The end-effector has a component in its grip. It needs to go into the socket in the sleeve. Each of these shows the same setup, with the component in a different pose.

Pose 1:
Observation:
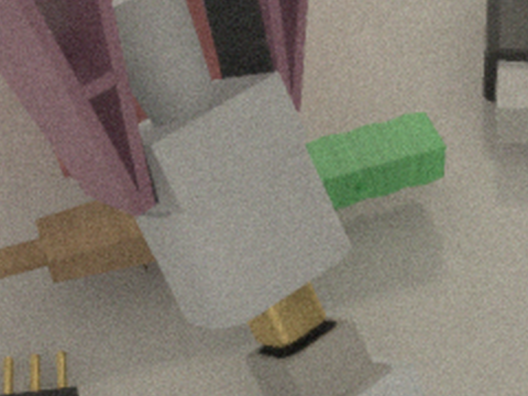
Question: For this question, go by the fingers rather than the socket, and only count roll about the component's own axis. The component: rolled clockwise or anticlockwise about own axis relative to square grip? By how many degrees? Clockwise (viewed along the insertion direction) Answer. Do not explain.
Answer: 7° clockwise
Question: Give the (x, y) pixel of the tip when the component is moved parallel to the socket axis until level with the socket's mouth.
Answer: [296, 338]
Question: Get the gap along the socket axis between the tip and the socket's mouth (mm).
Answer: 1.9

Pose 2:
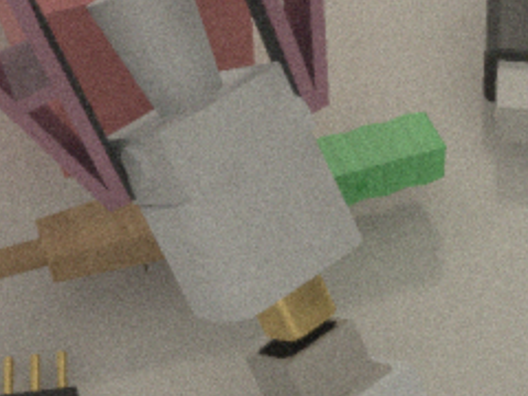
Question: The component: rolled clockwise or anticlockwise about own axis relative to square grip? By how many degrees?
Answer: 23° anticlockwise
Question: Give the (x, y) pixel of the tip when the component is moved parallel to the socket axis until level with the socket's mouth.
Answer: [310, 340]
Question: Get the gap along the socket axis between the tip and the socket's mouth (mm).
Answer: 3.6

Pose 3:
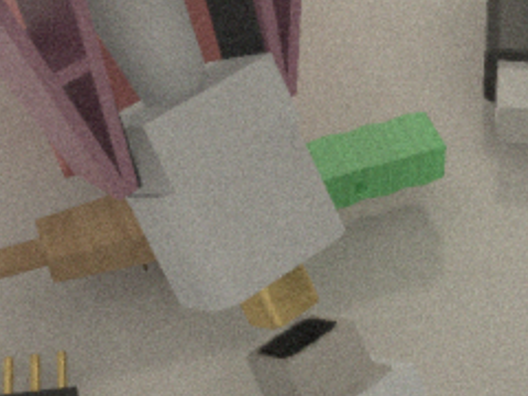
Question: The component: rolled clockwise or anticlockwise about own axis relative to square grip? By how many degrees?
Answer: 0°
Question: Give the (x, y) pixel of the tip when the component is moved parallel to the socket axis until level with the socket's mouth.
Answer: [297, 337]
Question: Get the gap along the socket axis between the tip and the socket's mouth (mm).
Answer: 5.3

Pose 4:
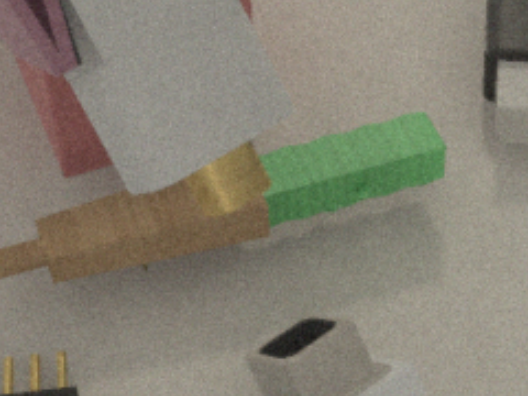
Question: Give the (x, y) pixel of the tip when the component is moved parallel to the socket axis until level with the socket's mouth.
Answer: [305, 338]
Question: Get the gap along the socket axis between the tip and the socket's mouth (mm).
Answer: 28.3

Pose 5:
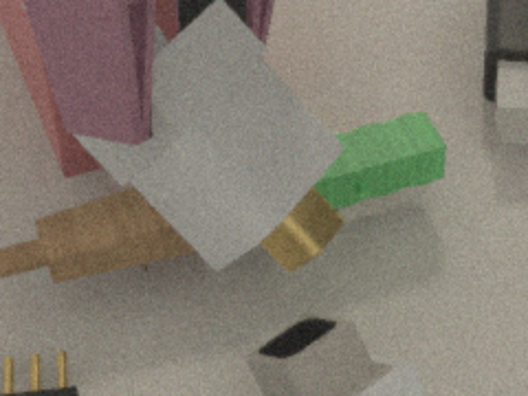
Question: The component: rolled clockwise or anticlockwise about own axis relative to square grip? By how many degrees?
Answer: 16° clockwise
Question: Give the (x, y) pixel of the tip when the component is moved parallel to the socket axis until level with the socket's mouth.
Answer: [346, 309]
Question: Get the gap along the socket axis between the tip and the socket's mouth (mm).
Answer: 13.2

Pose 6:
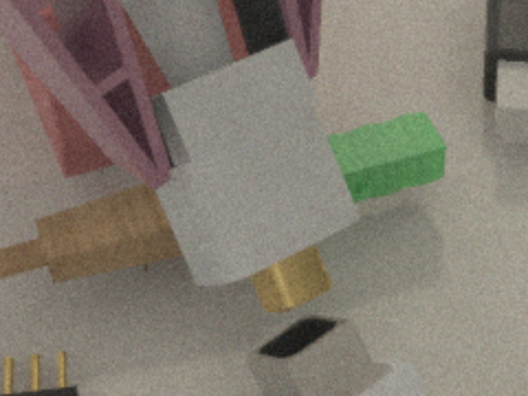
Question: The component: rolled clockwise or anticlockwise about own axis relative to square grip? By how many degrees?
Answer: 1° anticlockwise
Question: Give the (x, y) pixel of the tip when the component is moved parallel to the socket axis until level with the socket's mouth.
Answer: [310, 322]
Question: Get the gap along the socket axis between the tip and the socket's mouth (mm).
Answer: 4.8

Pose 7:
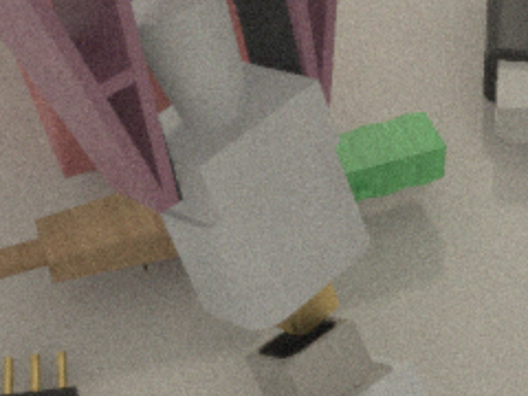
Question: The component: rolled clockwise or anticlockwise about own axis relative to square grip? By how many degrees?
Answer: 1° anticlockwise
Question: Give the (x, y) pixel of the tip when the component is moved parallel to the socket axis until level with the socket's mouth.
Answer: [308, 323]
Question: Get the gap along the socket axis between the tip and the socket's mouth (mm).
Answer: 2.2

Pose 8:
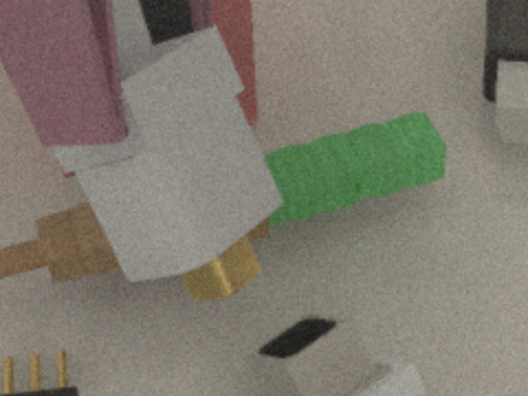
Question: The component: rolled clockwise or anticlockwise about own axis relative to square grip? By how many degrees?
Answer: 16° clockwise
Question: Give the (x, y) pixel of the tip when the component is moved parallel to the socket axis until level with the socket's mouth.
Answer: [255, 340]
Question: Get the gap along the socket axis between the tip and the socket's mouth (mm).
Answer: 11.9
